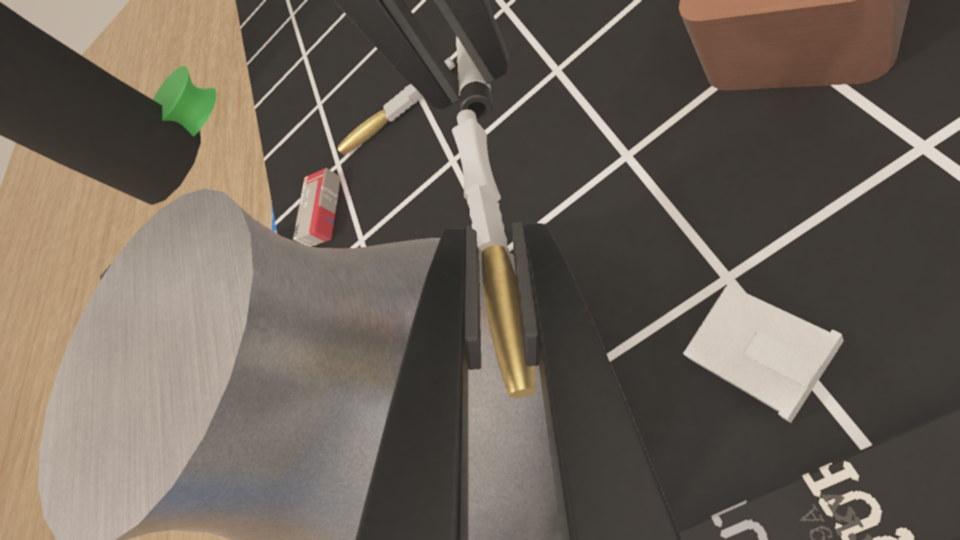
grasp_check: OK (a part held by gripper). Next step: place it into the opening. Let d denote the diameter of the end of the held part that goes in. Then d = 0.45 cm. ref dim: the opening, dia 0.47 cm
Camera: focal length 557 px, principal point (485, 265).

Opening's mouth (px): (476, 109)
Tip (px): (466, 116)
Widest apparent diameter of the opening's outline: 19 px
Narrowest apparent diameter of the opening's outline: 16 px
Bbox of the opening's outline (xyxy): [467, 101, 486, 118]
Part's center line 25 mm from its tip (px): (482, 197)
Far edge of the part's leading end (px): (466, 123)
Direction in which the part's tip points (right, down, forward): [-0.16, -0.84, 0.51]
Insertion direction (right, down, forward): [-0.06, -0.78, 0.63]
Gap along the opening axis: 2 mm
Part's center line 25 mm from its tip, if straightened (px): (471, 188)
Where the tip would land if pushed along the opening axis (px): (465, 110)

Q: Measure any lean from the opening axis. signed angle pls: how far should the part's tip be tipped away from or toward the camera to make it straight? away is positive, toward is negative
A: +8°

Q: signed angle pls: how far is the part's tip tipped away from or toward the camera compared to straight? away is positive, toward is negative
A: -8°

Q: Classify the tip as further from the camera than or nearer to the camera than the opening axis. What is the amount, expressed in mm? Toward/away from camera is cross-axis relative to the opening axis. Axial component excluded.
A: 0 mm

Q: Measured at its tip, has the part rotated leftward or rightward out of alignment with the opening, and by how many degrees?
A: Leftward, 5°

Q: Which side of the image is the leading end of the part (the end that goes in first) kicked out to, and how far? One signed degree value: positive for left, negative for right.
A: 5°
